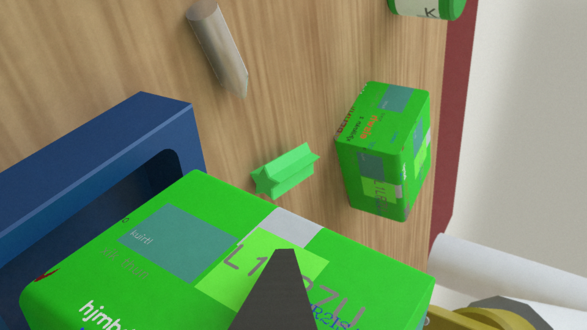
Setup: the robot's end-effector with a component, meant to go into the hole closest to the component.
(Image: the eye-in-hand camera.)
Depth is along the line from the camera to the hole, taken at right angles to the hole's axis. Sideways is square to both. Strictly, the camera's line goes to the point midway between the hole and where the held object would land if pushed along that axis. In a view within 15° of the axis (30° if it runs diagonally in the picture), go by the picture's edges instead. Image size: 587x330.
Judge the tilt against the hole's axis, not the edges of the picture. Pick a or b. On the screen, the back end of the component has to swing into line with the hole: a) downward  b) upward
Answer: b
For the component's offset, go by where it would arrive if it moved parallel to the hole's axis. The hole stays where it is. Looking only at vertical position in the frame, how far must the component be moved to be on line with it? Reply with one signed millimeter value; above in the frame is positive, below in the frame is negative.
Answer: +1.0 mm
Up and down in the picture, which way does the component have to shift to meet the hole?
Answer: Up
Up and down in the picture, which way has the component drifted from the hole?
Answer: Down
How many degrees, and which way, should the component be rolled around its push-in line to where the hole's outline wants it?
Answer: 2° counterclockwise.
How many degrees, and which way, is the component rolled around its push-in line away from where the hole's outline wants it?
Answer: 2° clockwise.
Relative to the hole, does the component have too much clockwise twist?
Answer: Yes.
